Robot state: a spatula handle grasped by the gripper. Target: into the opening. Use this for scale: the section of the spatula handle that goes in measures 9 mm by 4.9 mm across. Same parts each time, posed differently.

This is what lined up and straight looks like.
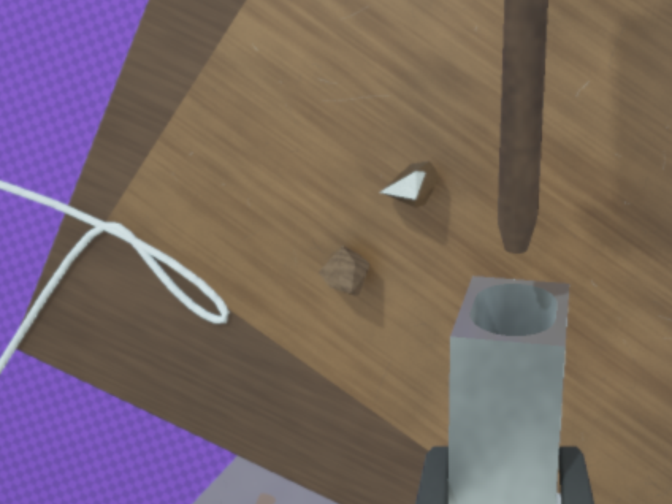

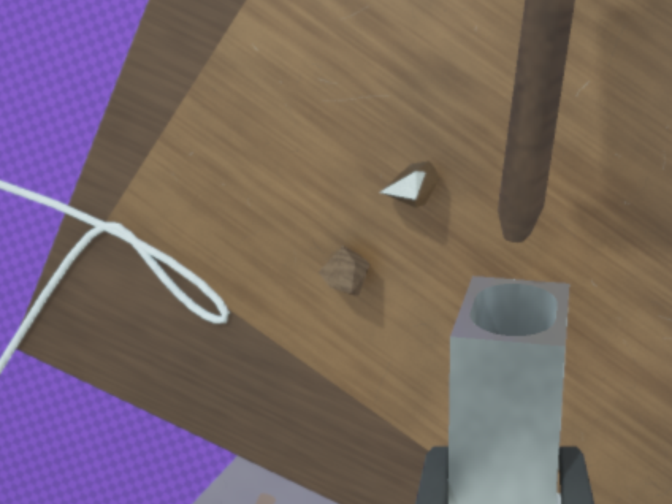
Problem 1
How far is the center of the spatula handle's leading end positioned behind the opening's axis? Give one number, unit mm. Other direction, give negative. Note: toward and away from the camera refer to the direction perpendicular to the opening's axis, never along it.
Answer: 5.2
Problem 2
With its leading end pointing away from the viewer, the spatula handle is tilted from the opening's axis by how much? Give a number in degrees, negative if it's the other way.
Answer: 2
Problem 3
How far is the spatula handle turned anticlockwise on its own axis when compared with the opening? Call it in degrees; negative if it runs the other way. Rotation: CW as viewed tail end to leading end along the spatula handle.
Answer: -15
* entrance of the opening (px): (514, 308)

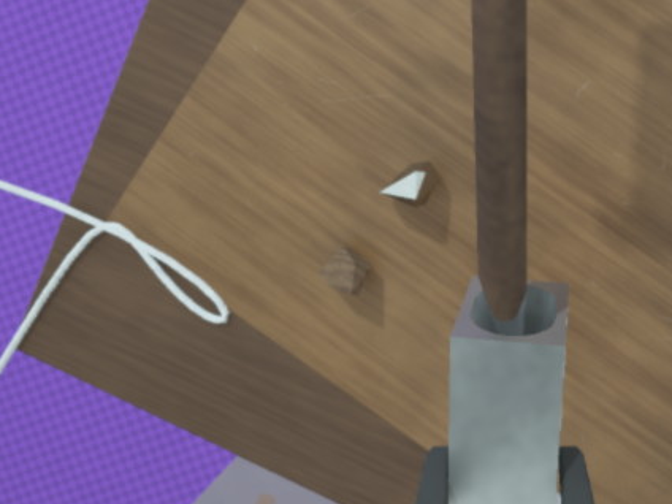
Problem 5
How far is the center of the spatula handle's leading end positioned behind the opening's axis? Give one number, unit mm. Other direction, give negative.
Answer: -5.0
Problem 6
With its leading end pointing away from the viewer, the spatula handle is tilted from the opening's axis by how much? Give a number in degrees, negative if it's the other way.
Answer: 4
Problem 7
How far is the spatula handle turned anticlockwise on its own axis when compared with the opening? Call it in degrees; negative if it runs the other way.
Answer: 24
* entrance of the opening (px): (514, 308)

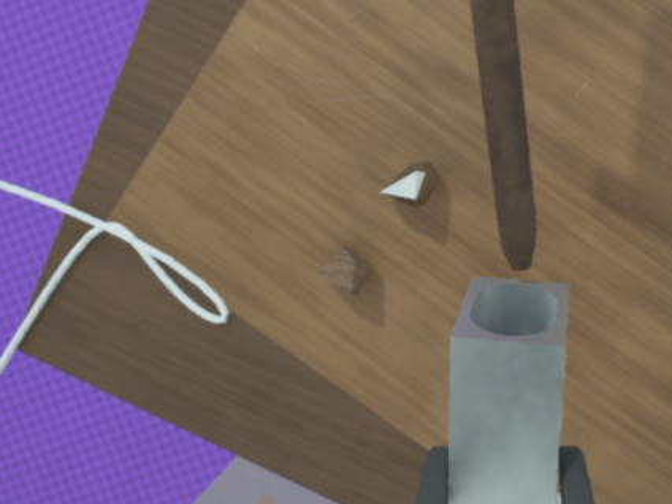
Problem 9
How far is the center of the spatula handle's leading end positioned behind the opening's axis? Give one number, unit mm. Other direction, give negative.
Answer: 8.8
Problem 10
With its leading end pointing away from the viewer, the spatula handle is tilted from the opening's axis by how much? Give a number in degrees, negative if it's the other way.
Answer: 9
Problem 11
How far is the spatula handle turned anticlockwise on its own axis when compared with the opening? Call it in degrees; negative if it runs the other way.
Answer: 1
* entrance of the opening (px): (514, 308)

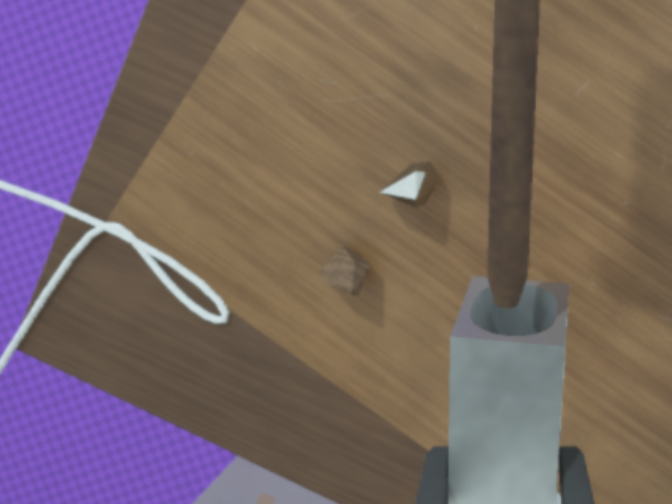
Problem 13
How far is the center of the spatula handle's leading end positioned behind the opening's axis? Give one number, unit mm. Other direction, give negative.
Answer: -5.8
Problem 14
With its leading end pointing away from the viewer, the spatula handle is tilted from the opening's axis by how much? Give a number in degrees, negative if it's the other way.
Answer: 0
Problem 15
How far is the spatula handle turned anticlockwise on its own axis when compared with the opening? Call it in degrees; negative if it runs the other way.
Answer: 3
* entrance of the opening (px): (514, 308)
